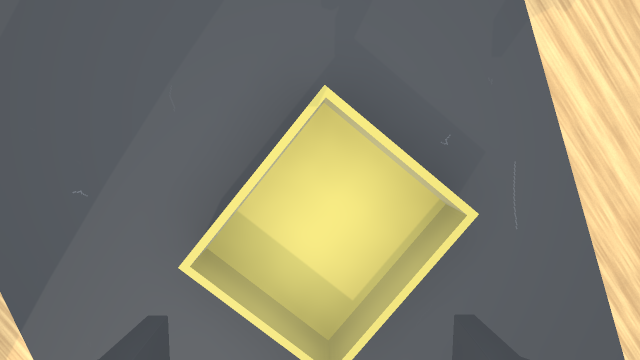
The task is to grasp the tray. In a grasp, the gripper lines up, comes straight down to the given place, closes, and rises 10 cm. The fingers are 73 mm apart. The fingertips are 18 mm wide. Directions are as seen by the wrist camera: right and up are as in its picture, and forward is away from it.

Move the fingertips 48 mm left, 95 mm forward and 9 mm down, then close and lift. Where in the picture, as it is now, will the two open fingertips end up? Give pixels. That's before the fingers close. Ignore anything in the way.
[149, 283] and [294, 282]

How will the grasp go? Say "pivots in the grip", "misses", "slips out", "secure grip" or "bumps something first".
secure grip

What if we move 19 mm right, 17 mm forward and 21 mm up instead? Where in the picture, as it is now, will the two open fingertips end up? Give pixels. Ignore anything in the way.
[254, 252] and [493, 251]

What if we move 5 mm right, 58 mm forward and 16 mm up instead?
[237, 246] and [415, 246]

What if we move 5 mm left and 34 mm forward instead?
[192, 304] and [403, 304]

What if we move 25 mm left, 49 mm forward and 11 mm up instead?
[155, 263] and [345, 263]

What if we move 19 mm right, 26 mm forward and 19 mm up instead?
[260, 253] and [484, 253]

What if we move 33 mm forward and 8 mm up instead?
[207, 282] and [419, 281]
